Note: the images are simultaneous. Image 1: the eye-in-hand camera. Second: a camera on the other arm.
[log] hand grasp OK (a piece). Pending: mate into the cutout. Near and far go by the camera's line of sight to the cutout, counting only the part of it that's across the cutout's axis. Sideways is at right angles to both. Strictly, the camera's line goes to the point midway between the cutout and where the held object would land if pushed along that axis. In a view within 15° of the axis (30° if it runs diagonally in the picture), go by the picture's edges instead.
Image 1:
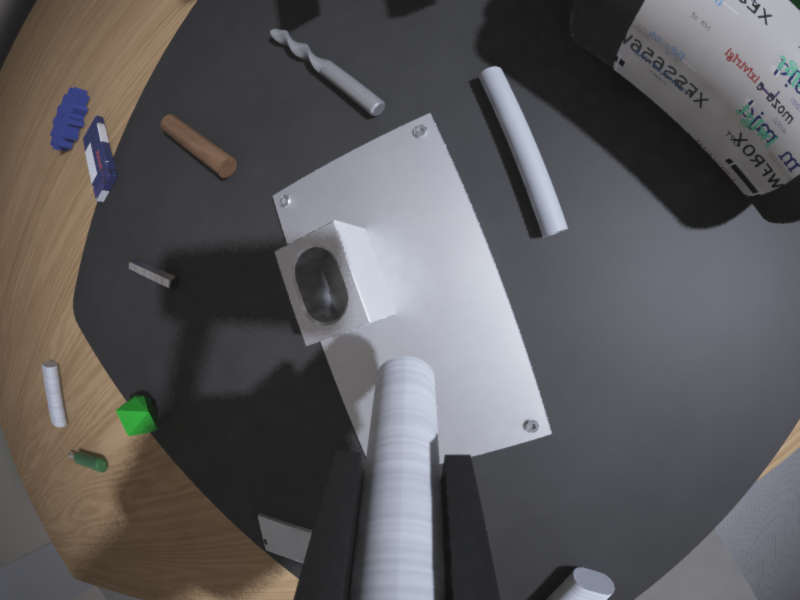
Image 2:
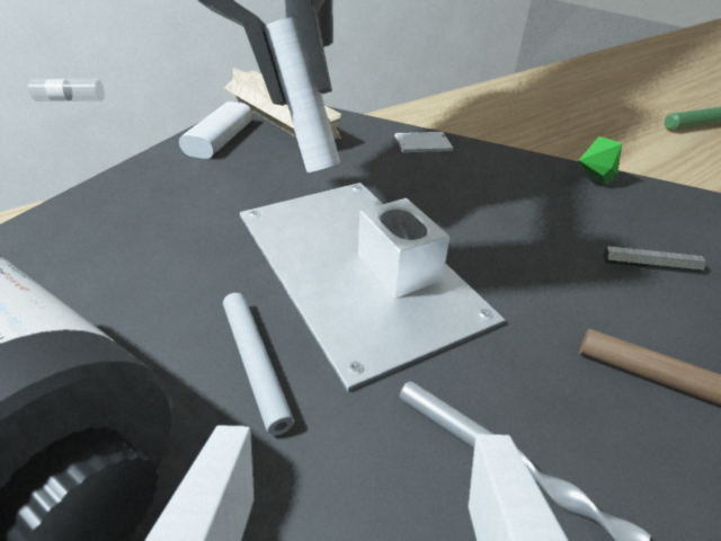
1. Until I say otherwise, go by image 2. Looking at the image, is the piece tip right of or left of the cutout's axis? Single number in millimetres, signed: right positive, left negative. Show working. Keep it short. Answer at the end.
Leading end at [323, 166], cutout at [403, 222]
Gap along the axis ≈ 12.5 mm
Pushed straight in, it lands at [324, 193]
Its miss has a component of 80.0 px left
Scale that way ≈ 2.43 px/mm
Offset = 80.0 / 2.43 = 32.9 mm
Answer: -32.9
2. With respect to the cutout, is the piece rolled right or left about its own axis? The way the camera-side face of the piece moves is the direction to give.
left
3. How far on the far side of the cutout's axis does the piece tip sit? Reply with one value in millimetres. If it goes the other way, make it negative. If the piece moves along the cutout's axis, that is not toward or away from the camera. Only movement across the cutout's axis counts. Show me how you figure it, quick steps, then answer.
Image 2: leading end at [323, 166], cutout at [403, 222]
Image 1: leading end at [404, 392], cutout at [318, 284]
Let g be the gap along the axis, d the offset away from image 2's camera, and s the offset to the right in image 2
s ≈ -32.9 mm
In image 2 it looks 19.6 mm out along the axis: 0.83 g + 0.55 d + 0.06 s = 19.6
In image 1 it looks 26.5 mm across the axis (down is positive): 0.98 d - 0.21 s = 26.5
Solving: g = 12.7 mm, d = 20.0 mm
Answer: +20.0
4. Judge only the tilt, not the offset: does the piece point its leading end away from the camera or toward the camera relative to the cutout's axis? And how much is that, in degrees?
toward, 23°
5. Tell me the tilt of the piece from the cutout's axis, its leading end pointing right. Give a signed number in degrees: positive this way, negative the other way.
+17
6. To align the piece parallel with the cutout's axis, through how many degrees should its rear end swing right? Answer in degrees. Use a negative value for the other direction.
+17
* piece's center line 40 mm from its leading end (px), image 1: [399, 550]
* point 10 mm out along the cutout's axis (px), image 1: [299, 286]
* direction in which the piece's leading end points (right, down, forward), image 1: [0.03, -0.47, 0.88]
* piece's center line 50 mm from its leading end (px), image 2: [287, 38]
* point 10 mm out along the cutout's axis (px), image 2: [405, 200]
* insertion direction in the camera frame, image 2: [-0.03, 0.78, 0.63]
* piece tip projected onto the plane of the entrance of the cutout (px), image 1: [418, 378]
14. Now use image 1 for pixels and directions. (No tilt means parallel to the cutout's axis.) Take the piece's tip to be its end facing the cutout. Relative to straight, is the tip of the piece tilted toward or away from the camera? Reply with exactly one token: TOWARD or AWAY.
AWAY
